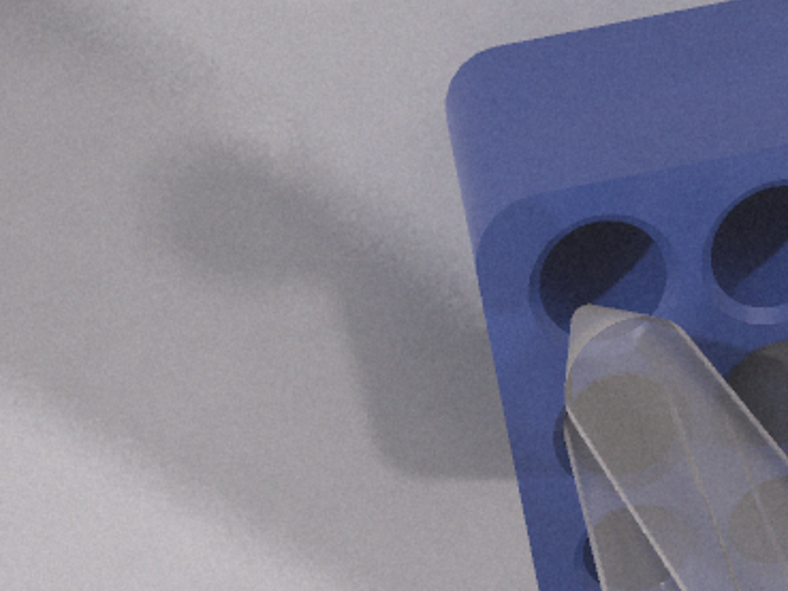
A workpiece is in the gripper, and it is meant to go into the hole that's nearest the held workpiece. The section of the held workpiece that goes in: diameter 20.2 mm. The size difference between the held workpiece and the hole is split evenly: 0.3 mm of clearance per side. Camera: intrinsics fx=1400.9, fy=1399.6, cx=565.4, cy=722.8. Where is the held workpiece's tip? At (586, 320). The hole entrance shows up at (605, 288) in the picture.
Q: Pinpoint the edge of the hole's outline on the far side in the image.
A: (621, 342)

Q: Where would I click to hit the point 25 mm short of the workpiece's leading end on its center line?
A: (649, 406)

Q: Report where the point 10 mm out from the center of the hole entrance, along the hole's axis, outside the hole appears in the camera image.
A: (615, 320)

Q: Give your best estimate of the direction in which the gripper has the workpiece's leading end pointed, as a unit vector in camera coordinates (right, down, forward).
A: [-0.34, -0.67, 0.66]

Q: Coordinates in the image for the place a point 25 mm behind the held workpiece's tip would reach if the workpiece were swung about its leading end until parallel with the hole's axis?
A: (613, 412)

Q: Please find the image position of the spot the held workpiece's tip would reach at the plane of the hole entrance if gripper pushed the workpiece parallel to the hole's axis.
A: (573, 275)

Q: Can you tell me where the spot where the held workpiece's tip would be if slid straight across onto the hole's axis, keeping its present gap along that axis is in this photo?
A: (619, 332)

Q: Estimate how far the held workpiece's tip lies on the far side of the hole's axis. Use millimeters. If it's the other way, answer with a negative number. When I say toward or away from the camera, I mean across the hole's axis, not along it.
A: -3.8

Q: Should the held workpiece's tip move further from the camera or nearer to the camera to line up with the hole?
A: further

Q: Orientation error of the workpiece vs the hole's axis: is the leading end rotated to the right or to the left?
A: left

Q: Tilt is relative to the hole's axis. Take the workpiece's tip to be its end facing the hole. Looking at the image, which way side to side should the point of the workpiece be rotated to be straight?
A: Right
